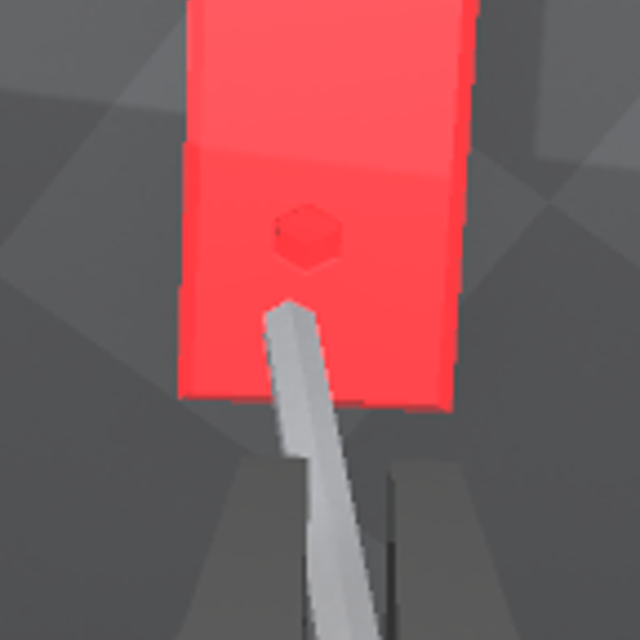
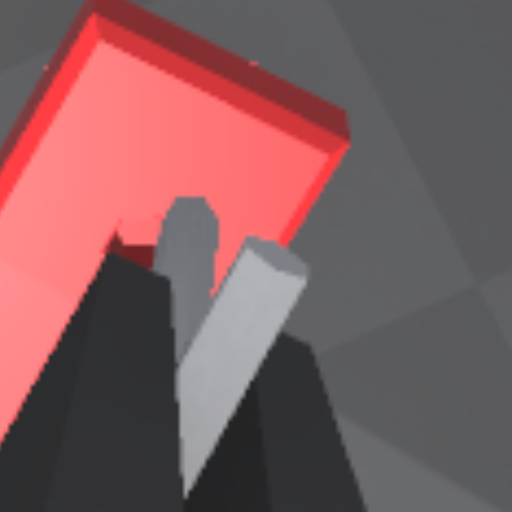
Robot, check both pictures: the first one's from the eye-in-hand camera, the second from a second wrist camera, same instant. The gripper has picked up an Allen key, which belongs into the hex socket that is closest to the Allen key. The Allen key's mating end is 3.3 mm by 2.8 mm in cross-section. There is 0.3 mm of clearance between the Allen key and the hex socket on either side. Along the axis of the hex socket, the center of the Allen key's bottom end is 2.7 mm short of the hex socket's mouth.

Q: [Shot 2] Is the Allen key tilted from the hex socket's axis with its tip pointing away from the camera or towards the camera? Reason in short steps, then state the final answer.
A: Tip at [191, 221]
10 mm back along its center line: [180, 288]
If it were straight, that would be at [193, 314]
The difference has a component of 24.2 px towards the camera
At about 17.81 px/mm, that's 24.2 / 17.81 = 1.4 mm
Its tail end leans asin(1.4 / 10) = 8° that way, so its tip points away from the camera
Answer: away
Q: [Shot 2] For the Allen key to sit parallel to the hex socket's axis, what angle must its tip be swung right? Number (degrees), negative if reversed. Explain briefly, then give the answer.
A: Tip at [191, 221]
10 mm back along its center line: [180, 288]
If it were straight, that would be at [193, 314]
The difference has a component of 12.6 px left
At about 19.84 px/mm, that's 12.6 / 19.84 = 0.6 mm
Its tail end leans asin(0.6 / 10) = 3° that way, so its tip points right
Answer: -3
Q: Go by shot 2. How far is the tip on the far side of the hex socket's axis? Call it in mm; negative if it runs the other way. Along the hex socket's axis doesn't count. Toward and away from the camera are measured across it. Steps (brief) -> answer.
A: Shot 2: tip at [191, 221], hex socket at [142, 249]
Shot 1: tip at [288, 323], hex socket at [307, 239]
Let g be the gap along the axis, d the offset away from shot 2's camera, and s the offset to the right in shot 2
s ≈ 2.7 mm
In shot 2 it looks -1.5 mm out along the axis: 0.47 g + 0.88 d - 0.02 s = -1.5
In shot 1 it looks 4.7 mm out along the axis: 0.4 g - 0.8 d + 0.44 s = 4.7
Solving: g = 2.7 mm, d = -3.1 mm
Answer: -3.1
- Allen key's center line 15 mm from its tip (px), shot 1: [315, 476]
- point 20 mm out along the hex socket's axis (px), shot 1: [300, 403]
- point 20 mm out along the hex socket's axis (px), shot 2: [140, 447]
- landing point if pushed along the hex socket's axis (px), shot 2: [190, 199]
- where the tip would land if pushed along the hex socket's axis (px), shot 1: [289, 303]
